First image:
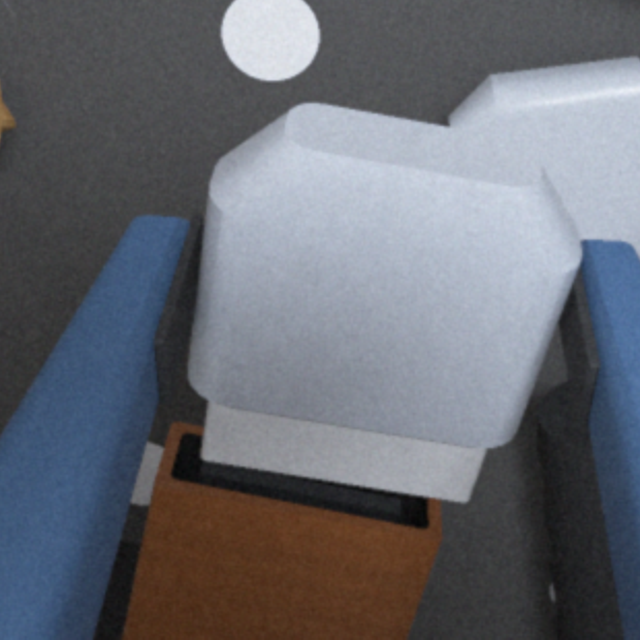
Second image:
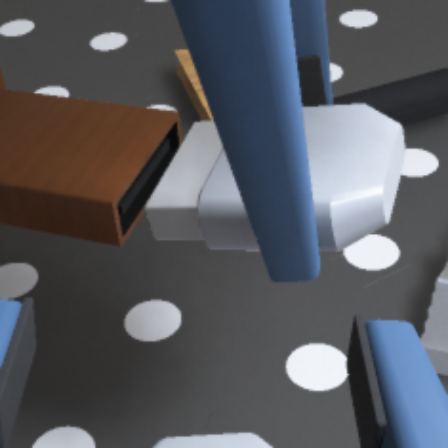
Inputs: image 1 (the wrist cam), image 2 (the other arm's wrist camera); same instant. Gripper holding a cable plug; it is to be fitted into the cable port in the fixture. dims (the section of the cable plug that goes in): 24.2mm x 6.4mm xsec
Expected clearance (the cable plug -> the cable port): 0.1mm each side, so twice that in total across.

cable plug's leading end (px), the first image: [338, 455]
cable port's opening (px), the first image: [303, 480]
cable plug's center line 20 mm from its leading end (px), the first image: [378, 290]
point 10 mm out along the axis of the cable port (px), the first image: [326, 395]
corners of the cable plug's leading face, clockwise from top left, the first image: [212, 406], [467, 449], [469, 505], [199, 461]
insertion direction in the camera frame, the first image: [-0.24, 0.89, 0.39]
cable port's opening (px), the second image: [150, 176]
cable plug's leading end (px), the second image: [175, 178]
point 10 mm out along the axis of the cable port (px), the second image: [207, 185]
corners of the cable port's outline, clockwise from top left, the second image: [176, 119], [180, 152], [122, 237], [116, 204]
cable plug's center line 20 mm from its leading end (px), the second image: [297, 174]
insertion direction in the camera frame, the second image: [-0.93, -0.17, 0.33]
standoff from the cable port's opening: 5.5 mm
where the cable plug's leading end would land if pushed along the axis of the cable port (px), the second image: [143, 173]
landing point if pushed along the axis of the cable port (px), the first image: [324, 501]
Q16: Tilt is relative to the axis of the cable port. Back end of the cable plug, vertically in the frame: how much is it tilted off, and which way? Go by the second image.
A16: 9°, up
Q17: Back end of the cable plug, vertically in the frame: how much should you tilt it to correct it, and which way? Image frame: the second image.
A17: 9°, down
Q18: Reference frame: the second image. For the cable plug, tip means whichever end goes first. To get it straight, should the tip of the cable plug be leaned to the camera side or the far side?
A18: Lean it 4° to the camera side.
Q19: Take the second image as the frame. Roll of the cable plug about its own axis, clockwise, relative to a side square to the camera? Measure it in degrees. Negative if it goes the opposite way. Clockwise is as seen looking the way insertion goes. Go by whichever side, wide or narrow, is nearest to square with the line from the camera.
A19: -34
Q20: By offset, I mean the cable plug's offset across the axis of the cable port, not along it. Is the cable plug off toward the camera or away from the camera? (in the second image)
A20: toward the camera
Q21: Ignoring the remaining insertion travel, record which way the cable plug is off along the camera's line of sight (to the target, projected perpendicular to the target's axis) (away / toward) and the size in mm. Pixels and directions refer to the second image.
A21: Toward, 3.1 mm
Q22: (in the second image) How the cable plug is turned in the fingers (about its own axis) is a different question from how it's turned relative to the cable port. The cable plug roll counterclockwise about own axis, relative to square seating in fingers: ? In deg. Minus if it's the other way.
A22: -1
